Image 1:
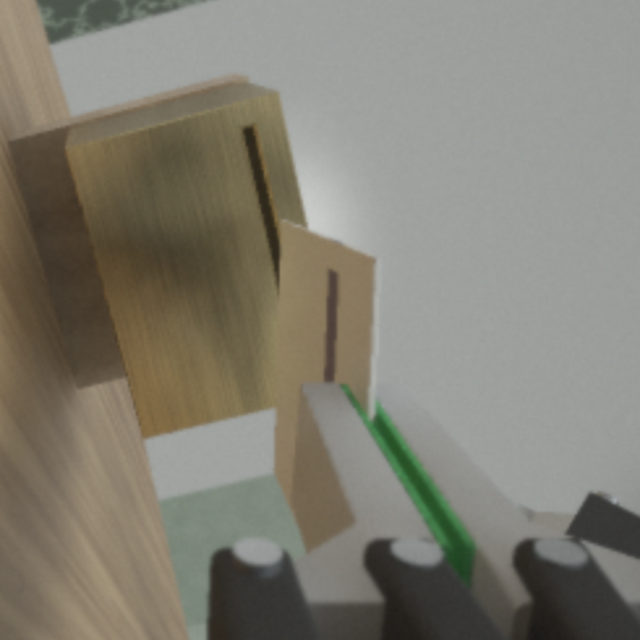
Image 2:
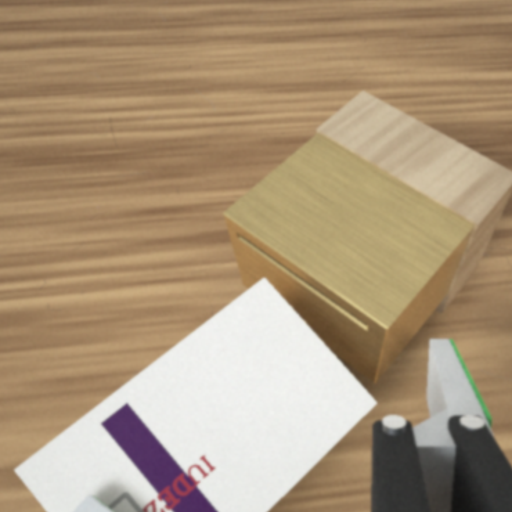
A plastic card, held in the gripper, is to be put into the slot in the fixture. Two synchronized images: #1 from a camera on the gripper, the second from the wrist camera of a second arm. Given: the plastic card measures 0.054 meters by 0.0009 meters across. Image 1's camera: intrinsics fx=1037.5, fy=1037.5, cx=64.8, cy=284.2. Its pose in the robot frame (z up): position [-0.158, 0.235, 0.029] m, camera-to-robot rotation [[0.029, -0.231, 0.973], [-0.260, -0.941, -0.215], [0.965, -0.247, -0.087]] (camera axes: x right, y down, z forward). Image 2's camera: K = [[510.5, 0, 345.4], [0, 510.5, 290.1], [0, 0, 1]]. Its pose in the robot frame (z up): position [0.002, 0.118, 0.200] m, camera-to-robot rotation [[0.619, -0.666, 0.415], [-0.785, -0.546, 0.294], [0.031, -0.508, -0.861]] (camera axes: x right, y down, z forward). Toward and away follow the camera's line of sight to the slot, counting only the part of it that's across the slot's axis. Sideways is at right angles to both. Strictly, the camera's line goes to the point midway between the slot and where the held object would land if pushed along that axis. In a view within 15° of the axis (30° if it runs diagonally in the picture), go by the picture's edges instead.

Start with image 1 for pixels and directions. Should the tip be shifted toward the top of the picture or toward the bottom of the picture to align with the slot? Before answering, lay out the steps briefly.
Tip at [279, 347], slot at [276, 252]
Gap along the axis ≈ 10.7 mm
Pushed straight in, it lands at [271, 333]
Its miss has a component of 81.4 px toward the bottom of the picture
Scale that way ≈ 4.42 px/mm
Offset = 81.4 / 4.42 = 18.4 mm
=> up
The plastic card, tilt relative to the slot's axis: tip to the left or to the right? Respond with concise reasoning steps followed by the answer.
Tip at [279, 347]
30 mm back along its center line: [301, 376]
If it were straight, that would be at [307, 394]
The difference has a component of 6.6 px to the left
At about 5.47 px/mm, that's 6.6 / 5.47 = 1.2 mm
Its rear end leans asin(1.2 / 30) = 2° that way, so its tip points to the right
=> right
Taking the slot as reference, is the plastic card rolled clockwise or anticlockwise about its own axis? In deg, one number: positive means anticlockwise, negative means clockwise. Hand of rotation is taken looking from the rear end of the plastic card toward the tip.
-15
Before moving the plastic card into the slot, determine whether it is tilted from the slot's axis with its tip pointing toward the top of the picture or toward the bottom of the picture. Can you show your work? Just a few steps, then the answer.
Tip at [279, 347]
30 mm back along its center line: [301, 376]
If it were straight, that would be at [307, 394]
The difference has a component of 17.7 px toward the top of the picture
At about 5.18 px/mm, that's 17.7 / 5.18 = 3.4 mm
Its rear end leans asin(3.4 / 30) = 7° that way, so its tip points toward the bottom of the picture
=> down
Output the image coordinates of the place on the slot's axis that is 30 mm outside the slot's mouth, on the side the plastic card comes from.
[303, 283]
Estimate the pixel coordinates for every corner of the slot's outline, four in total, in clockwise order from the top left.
[242, 129], [253, 126], [308, 368], [298, 370]
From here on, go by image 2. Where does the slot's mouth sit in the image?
[299, 279]
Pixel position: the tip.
[319, 339]
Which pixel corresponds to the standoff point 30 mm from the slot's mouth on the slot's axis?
[234, 343]
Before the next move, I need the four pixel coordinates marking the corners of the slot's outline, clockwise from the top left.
[238, 234], [365, 324], [365, 328], [239, 238]
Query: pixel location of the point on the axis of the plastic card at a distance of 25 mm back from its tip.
[259, 391]
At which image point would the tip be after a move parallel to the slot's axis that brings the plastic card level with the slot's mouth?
[340, 316]
